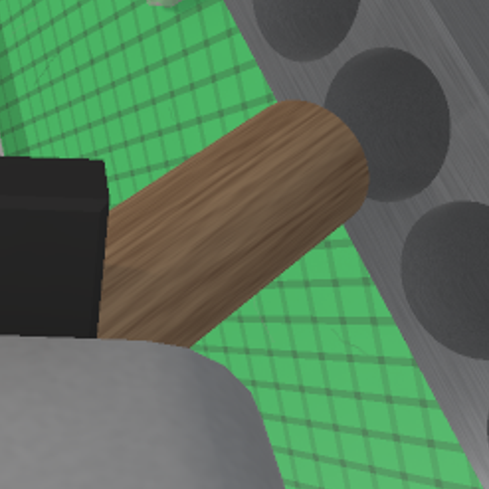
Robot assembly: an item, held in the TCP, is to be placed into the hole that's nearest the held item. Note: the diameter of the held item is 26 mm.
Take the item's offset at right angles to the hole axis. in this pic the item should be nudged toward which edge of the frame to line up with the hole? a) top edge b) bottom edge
a
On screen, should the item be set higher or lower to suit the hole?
higher
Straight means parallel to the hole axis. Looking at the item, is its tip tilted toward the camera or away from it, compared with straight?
away
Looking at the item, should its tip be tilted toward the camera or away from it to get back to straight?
toward
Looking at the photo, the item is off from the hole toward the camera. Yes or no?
No
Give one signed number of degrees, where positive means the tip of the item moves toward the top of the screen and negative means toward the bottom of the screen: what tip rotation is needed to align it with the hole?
-16
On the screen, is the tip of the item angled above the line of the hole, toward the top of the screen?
Yes
